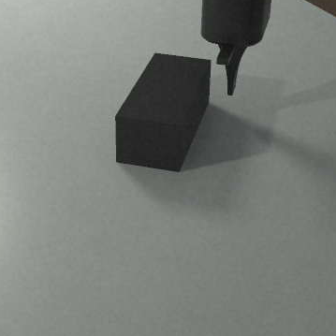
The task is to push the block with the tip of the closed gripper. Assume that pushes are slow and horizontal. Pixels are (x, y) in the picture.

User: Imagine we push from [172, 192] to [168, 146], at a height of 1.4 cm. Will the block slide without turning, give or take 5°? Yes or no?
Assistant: Yes

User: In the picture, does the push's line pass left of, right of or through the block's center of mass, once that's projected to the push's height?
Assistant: Through it

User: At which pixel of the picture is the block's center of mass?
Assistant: [166, 108]

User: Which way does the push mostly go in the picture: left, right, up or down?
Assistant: up
